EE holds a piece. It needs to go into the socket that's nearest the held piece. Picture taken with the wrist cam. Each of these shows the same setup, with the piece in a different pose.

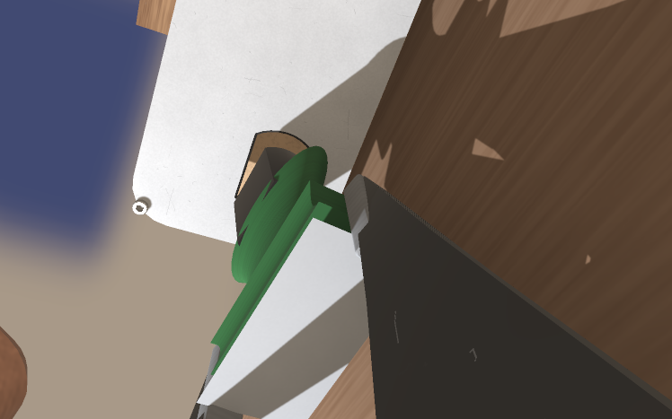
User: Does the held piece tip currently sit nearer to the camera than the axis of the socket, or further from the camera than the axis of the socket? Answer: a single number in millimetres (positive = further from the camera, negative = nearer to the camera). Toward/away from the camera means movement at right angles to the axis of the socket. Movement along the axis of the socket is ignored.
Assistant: 1.9
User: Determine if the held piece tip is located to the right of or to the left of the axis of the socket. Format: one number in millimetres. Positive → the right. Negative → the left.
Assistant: -1.2

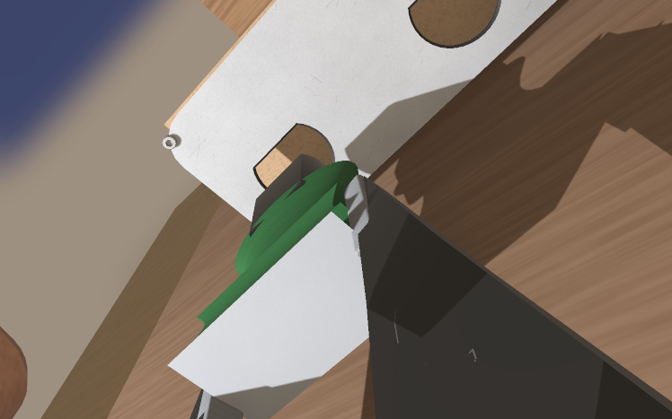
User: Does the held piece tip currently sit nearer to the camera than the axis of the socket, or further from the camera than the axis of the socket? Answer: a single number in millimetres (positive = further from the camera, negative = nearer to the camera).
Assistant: 0.8
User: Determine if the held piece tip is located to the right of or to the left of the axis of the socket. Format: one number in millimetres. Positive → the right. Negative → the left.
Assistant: 1.0

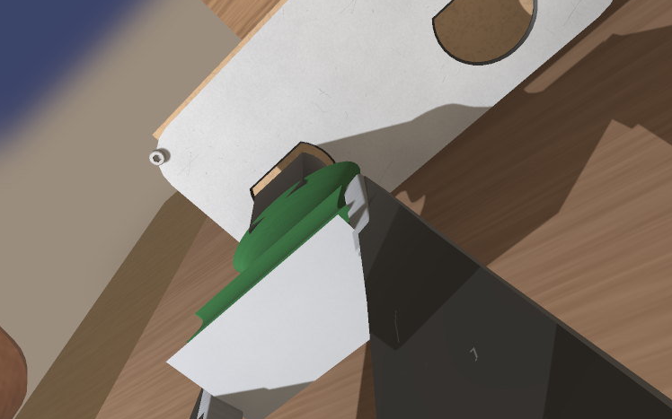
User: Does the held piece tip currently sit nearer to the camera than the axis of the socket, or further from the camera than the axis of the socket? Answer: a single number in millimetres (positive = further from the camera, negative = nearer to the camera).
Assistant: 0.2
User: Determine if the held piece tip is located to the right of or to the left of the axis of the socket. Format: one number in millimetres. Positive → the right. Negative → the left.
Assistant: -0.2
